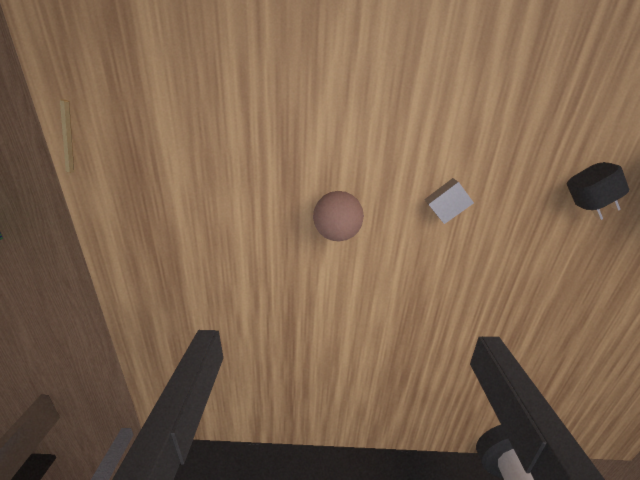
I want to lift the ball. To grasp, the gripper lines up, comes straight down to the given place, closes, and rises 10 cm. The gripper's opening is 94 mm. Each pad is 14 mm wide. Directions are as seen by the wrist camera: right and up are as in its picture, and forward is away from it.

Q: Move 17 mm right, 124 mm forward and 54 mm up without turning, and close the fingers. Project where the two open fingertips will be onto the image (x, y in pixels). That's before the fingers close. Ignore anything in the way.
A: (294, 220) and (416, 222)

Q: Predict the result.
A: It's held firmly, and lifts cleanly.
